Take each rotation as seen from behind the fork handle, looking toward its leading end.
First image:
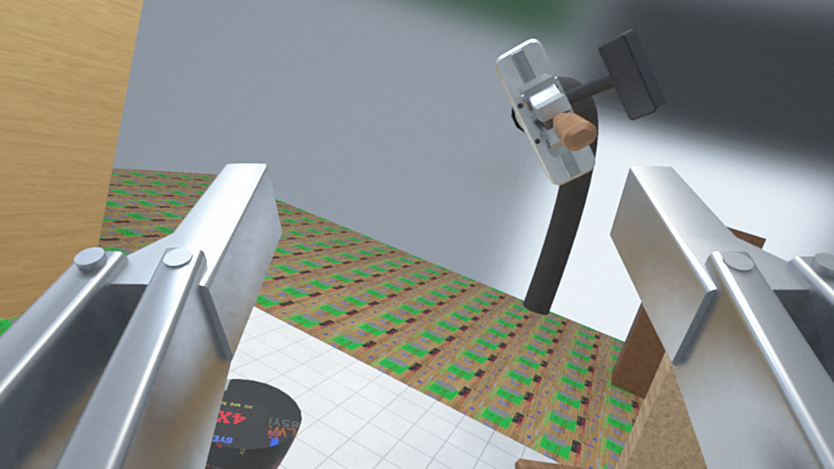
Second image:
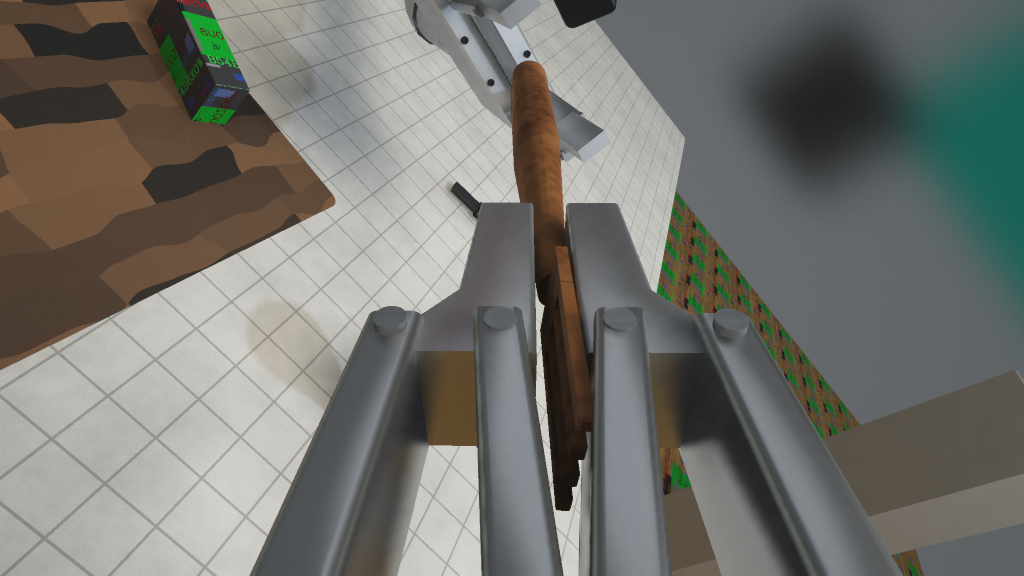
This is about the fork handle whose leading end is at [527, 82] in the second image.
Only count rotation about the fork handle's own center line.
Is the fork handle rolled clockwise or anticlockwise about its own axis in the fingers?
clockwise
